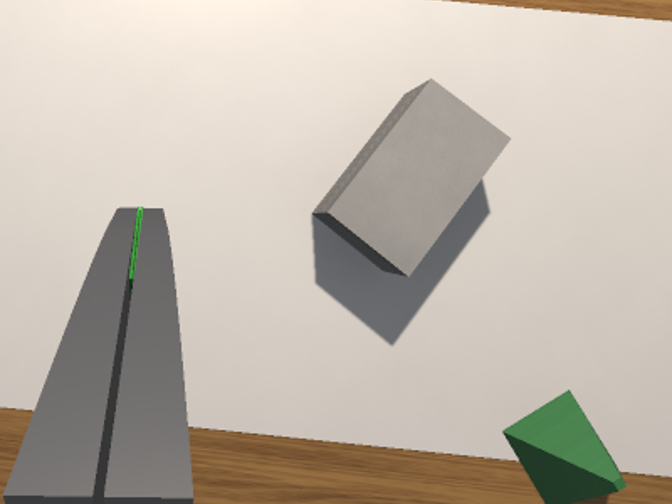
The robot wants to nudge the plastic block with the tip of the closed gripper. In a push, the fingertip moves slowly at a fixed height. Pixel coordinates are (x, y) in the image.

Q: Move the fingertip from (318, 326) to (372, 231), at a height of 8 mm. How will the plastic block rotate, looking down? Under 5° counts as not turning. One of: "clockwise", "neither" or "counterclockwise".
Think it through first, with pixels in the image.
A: In the image, it goes mostly up.
The center of mass is at (406, 177). Projected to the push's height, it's at (400, 179).
The push's line passes through the center of mass.
Pushing up, through the center of mass, slides it with almost no turn.
Answer: neither
